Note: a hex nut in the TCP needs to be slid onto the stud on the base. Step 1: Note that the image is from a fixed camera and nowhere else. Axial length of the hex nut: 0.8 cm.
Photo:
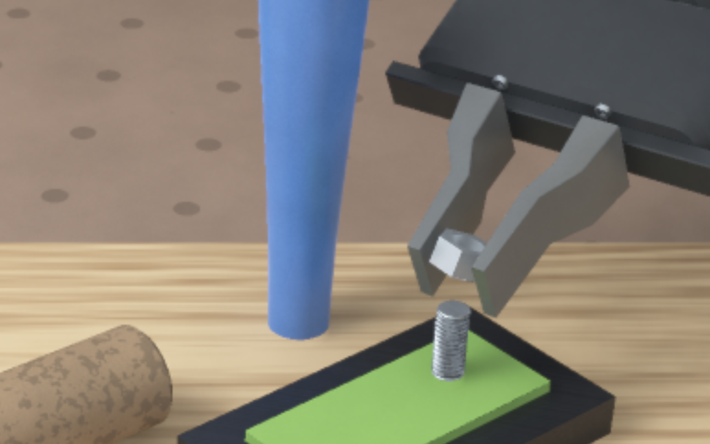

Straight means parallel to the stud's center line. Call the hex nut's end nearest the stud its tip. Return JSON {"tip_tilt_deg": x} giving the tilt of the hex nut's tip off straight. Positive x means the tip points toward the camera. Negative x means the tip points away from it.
{"tip_tilt_deg": 12}
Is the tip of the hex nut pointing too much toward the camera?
Yes
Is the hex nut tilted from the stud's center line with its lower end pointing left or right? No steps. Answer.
Left
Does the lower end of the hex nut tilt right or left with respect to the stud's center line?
Left
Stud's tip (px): [453, 308]
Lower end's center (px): [458, 269]
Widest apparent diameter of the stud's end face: 33 px
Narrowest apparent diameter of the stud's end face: 18 px
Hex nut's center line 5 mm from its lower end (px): [464, 254]
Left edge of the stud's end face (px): [437, 307]
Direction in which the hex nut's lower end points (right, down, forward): [-0.31, 0.86, 0.40]
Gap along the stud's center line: 13.4 mm
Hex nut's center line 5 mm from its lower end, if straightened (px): [459, 254]
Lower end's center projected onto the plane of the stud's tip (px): [454, 308]
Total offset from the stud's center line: 0.2 mm
